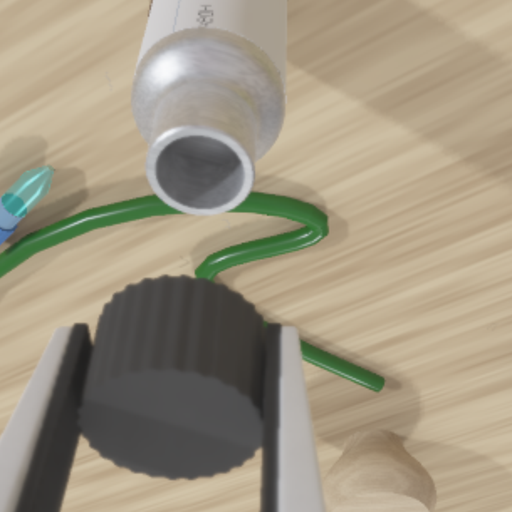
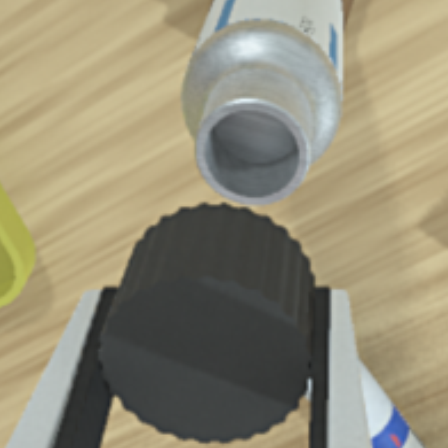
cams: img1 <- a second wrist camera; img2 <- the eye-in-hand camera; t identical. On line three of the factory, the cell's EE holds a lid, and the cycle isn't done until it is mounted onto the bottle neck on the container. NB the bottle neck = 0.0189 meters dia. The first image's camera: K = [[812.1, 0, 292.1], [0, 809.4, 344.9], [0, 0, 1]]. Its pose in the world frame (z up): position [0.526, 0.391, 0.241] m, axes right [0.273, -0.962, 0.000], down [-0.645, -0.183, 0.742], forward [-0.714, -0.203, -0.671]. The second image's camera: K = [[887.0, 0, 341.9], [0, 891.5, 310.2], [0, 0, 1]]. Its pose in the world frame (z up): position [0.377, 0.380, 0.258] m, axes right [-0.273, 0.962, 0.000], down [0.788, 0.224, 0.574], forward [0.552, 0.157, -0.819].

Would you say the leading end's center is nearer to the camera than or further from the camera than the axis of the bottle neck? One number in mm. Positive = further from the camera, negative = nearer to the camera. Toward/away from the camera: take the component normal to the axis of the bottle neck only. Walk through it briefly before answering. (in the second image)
The second image: leading end at (221, 286), bottle neck at (252, 155)
The first image: leading end at (183, 336), bottle neck at (200, 173)
Let g be the gap along the axis, d the offset away from the second image's camera, and s the offset to the right in the second image
s ≈ -0.6 mm
In the second image it looks 16.8 mm out along the axis: 0.43 g + 0.9 d = 16.8
In the first image it looks 22.6 mm out along the axis: 0.59 g - 0.8 d - 0.04 s = 22.6
Solving: g = 38.6 mm, d = 0.2 mm
Answer: 0.2
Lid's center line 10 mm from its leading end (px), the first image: (177, 391)
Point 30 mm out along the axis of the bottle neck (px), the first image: (184, 295)
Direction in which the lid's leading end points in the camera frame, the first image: [0.00, -0.74, 0.67]
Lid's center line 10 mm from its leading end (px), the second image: (212, 333)
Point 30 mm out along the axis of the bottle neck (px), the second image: (233, 251)
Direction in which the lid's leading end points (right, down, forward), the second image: [0.00, -0.57, 0.82]
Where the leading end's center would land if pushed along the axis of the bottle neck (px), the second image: (248, 155)
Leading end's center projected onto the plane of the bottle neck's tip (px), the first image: (203, 173)
